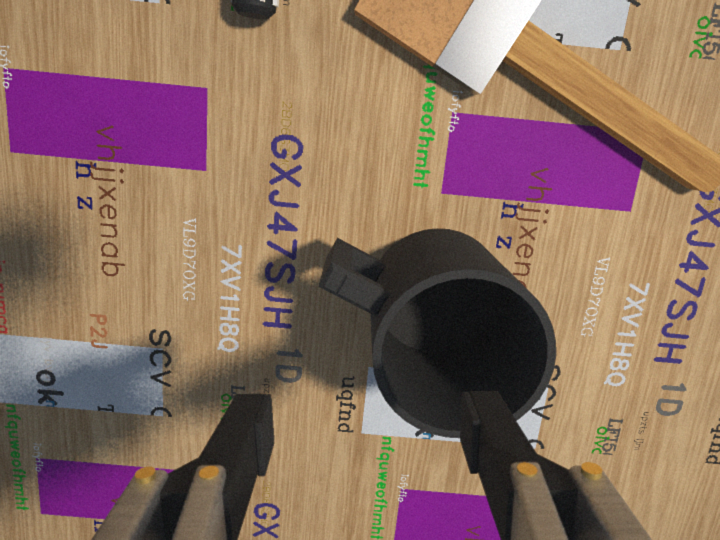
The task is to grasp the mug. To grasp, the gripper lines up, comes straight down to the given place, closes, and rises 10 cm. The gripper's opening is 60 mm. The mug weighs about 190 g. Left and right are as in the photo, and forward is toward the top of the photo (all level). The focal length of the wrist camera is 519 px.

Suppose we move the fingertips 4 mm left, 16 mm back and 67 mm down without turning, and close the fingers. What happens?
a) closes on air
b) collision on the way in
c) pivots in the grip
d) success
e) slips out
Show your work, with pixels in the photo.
Open fingertips: (291, 368) and (423, 366)
Their height above the table: 61 mm
Way in: clear.
The fingers overlap it by 22 mm from their tips.
Width at the pads: 4 mm
Once gripped, the pads press on it about 10° from head-on.
Weight: about 190 g
Center of mass: (435, 310), 32 mm horizontally from the middle of where it's gripped
The pads can hold that.
Answer: d

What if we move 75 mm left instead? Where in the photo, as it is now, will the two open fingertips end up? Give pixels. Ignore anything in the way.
(41, 417) and (227, 415)

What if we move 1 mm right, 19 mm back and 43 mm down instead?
(295, 402) and (441, 400)

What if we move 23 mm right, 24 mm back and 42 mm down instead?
(348, 414) and (495, 413)

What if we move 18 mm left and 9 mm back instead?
(220, 443) and (404, 441)

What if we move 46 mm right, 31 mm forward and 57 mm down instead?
(405, 275) and (551, 273)

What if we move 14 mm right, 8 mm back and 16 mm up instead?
(313, 471) and (518, 469)
